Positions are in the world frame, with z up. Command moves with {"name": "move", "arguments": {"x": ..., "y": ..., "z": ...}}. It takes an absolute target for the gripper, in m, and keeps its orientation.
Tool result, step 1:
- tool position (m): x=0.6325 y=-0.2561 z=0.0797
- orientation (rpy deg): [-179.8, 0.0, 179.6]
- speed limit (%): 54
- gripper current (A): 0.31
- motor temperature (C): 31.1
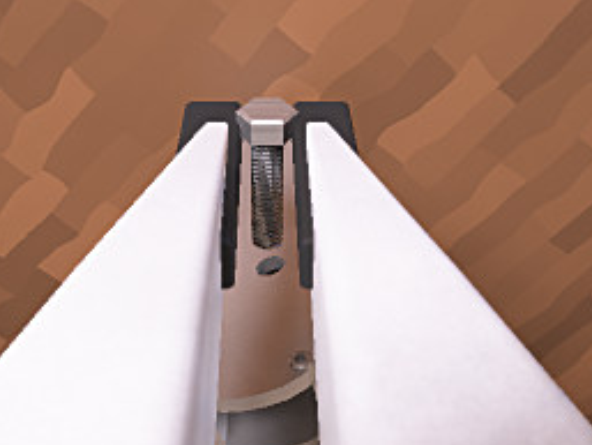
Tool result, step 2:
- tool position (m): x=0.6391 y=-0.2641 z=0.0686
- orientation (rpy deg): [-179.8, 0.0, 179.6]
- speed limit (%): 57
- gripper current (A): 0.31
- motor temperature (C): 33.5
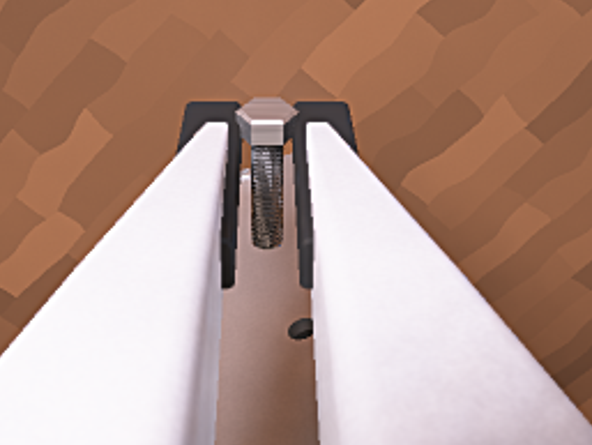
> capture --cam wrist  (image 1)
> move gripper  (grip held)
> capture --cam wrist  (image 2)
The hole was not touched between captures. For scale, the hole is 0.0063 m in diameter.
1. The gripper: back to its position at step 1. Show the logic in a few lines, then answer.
Now at x=0.6391 y=-0.2641 z=0.0686
Move by x=-0.0066 y=0.0080 z=0.0111
x: 0.6391 - 0.0066 = 0.6325
y: -0.2641 + 0.0080 = -0.2561
z: 0.0686 + 0.0111 = 0.0797
Answer: {"name": "move", "arguments": {"x": 0.6325, "y": -0.2561, "z": 0.0797}}
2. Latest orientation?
[-179.8, 0.0, 179.6]
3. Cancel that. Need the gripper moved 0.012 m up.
{"name": "move", "arguments": {"x": 0.6391, "y": -0.2641, "z": 0.0806}}
